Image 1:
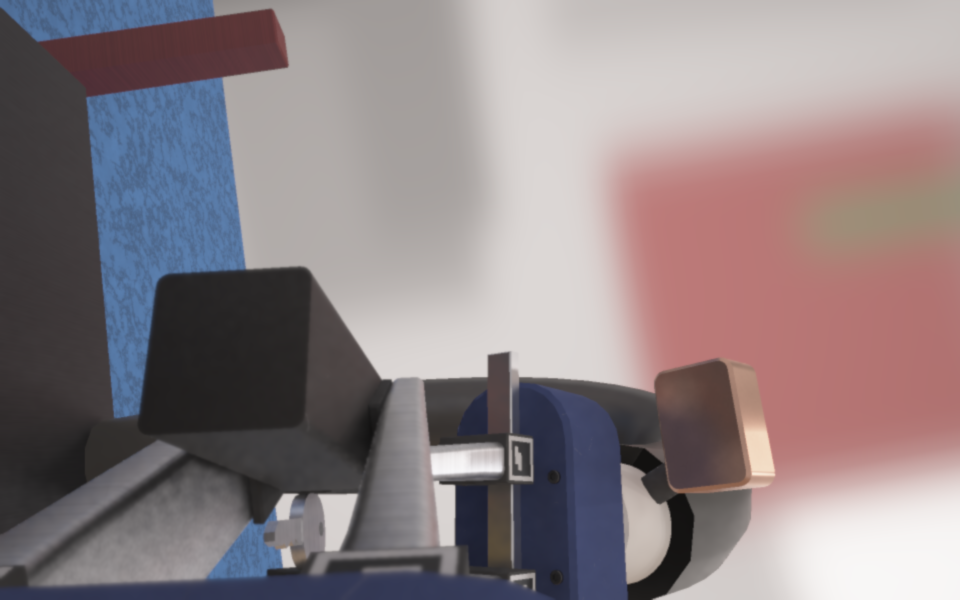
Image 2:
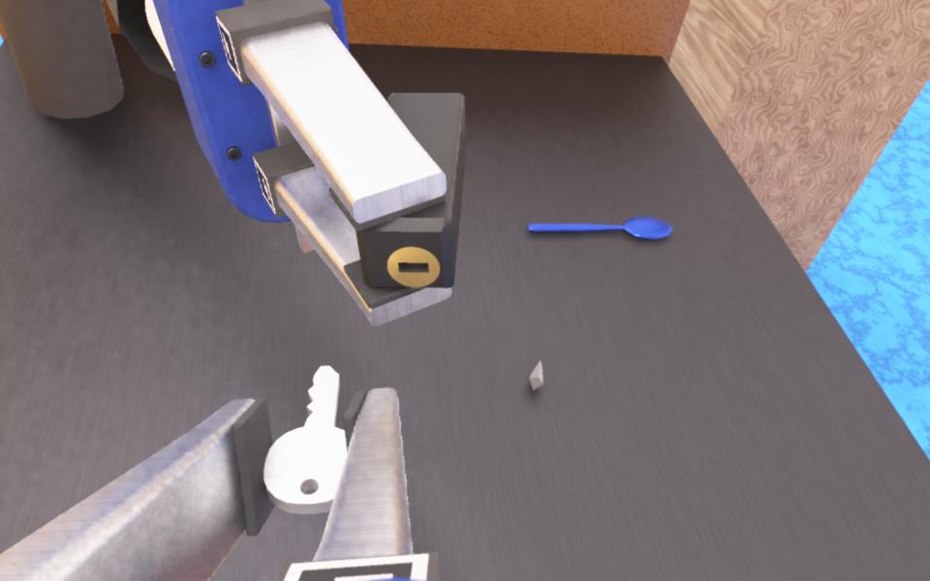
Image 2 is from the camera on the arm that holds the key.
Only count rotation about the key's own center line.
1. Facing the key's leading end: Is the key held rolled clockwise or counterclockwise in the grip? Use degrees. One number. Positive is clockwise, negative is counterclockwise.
-6
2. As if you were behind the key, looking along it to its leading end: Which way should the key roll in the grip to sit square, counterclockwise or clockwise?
counterclockwise
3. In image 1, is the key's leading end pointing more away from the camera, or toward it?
toward
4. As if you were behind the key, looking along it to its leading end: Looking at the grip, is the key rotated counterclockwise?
no
